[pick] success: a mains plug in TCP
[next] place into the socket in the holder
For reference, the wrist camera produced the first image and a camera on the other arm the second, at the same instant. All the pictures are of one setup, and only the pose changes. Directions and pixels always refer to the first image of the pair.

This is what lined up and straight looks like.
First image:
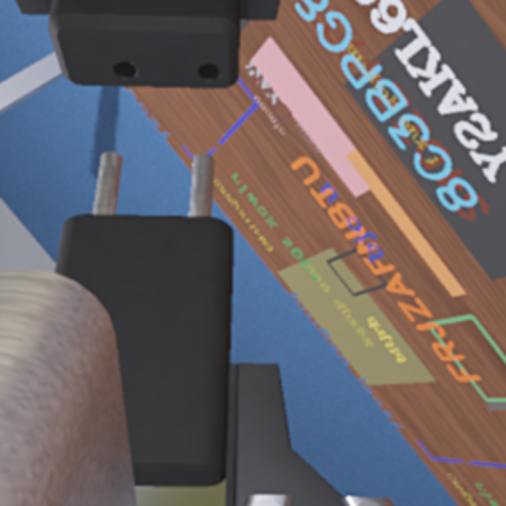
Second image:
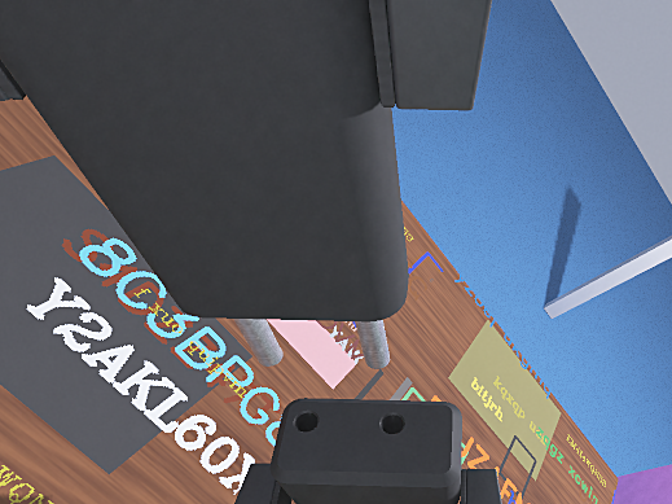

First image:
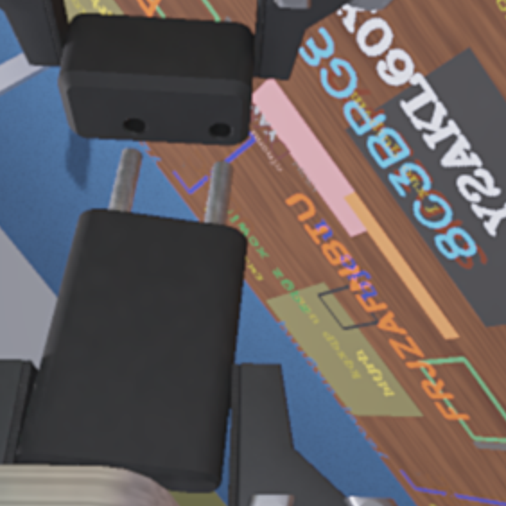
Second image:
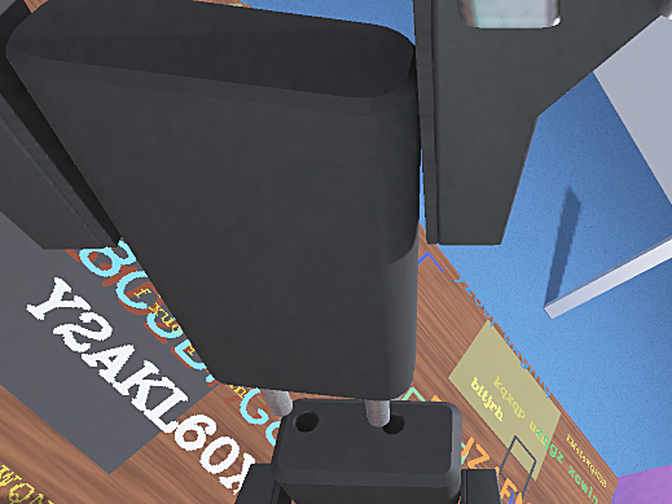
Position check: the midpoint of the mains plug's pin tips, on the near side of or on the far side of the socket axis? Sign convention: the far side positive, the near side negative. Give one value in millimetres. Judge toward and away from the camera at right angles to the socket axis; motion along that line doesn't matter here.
-4
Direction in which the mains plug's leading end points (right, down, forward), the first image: [0.08, -0.86, 0.50]
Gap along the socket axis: 12 mm

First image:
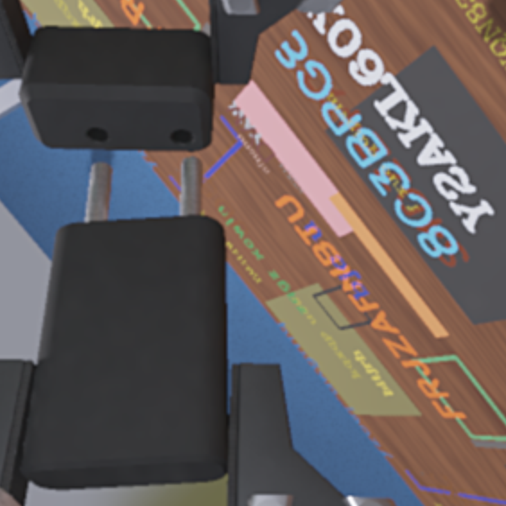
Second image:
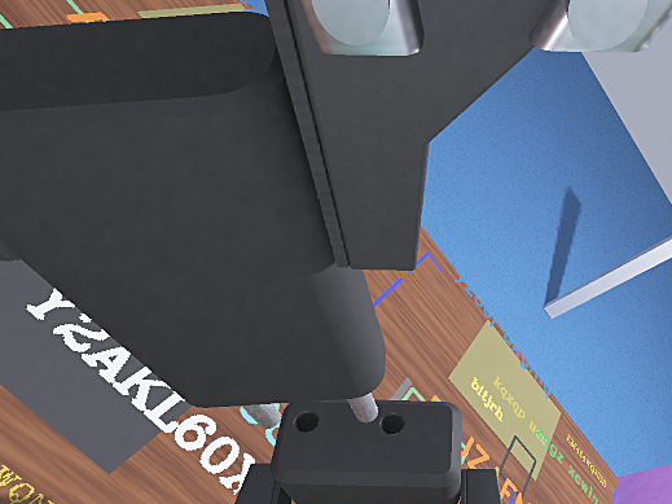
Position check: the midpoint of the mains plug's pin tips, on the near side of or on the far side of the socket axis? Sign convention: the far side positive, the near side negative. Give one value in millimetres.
-5
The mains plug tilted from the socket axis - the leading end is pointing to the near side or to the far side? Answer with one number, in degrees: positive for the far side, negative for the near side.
3
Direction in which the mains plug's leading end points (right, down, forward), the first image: [-0.04, -0.84, 0.54]
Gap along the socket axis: 12 mm

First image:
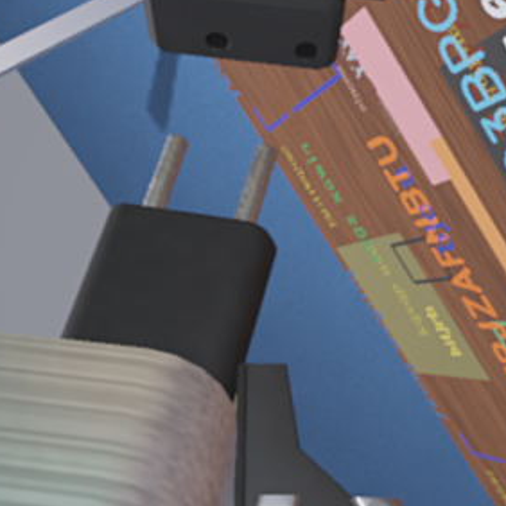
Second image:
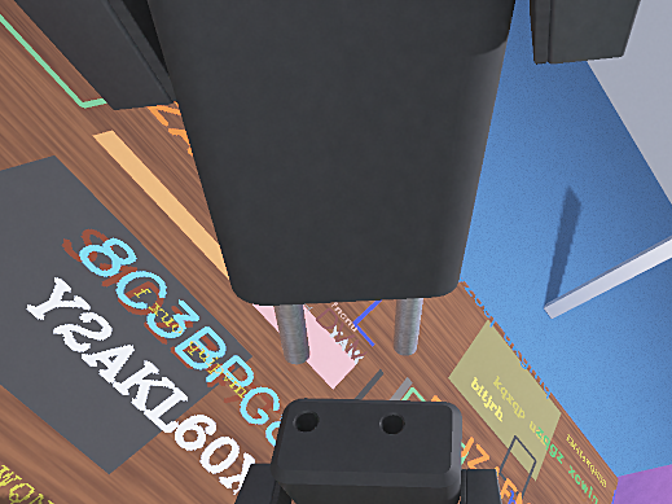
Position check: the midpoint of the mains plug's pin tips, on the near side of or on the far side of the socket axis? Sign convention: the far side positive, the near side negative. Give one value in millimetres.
2
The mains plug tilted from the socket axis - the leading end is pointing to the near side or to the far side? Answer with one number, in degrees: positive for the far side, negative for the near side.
-6
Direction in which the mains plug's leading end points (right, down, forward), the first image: [0.26, -0.90, 0.34]
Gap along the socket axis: 24 mm
